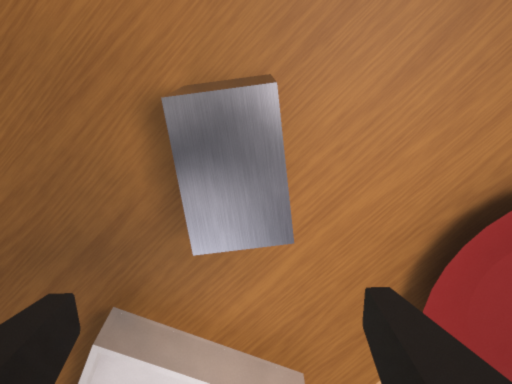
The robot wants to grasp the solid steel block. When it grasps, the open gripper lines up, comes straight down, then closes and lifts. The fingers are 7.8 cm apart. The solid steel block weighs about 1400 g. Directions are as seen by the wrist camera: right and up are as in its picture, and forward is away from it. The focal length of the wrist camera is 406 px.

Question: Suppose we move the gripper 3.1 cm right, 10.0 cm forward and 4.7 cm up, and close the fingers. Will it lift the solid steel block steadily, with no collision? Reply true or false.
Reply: false
